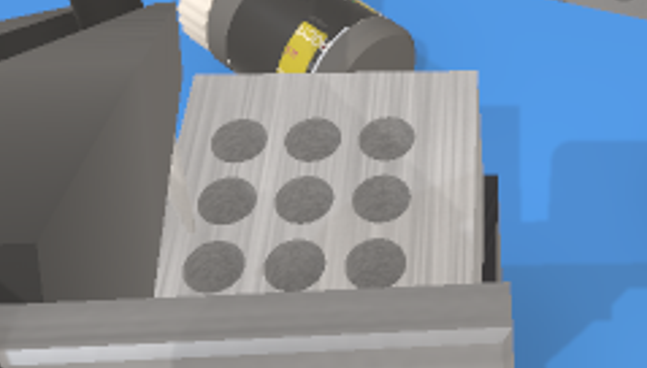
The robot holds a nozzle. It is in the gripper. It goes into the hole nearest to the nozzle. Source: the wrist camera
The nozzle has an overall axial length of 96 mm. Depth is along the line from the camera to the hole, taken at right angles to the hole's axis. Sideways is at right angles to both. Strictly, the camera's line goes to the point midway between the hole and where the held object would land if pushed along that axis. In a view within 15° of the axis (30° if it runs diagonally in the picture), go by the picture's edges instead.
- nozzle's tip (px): (191, 230)
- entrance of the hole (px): (213, 266)
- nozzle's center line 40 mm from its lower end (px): (123, 45)
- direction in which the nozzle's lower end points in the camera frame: [0.08, 0.78, 0.62]
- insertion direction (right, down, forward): [0.01, 0.70, 0.71]
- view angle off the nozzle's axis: 46°
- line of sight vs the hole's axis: 36°
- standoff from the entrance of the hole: 14.9 mm
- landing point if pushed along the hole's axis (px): (209, 279)
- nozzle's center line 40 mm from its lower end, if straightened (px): (133, 69)
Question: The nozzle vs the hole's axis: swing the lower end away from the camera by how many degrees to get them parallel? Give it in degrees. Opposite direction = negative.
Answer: 8
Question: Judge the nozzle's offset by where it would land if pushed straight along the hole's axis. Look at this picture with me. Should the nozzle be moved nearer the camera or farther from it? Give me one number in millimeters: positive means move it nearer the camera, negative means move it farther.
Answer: -2.2 mm
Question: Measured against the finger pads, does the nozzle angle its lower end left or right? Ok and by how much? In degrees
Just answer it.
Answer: right, 4°
